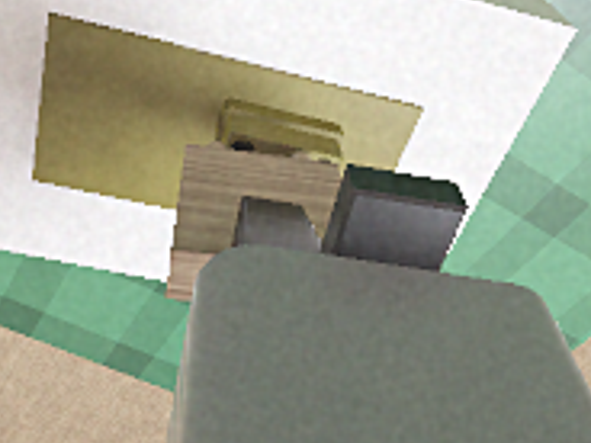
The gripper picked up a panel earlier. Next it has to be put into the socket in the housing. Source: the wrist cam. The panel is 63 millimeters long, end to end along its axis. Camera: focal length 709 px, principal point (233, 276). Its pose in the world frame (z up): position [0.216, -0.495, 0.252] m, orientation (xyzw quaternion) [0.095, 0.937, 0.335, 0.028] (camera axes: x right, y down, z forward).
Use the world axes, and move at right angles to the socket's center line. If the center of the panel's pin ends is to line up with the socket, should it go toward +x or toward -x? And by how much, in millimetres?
7 mm -x
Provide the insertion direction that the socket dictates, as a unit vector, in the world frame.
[0.00, 0.00, -1.00]
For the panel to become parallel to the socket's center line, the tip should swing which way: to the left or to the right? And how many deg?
1 deg left
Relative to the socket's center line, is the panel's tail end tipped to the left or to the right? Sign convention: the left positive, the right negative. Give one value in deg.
1
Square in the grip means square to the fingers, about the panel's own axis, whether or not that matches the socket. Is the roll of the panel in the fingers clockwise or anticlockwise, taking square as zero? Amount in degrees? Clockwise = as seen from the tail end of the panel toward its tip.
2 deg anticlockwise
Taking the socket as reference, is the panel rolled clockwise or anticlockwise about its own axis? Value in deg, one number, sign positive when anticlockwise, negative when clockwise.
7
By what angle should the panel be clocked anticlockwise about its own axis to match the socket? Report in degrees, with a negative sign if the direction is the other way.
-7
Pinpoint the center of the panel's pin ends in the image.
(257, 156)
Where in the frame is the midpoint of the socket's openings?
(282, 160)
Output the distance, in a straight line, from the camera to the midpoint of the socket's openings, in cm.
22.2 cm
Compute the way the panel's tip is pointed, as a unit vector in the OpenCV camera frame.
[0.01, -0.61, 0.79]
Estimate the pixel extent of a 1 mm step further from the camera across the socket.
2.8
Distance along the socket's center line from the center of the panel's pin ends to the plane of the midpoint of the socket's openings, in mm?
2 mm
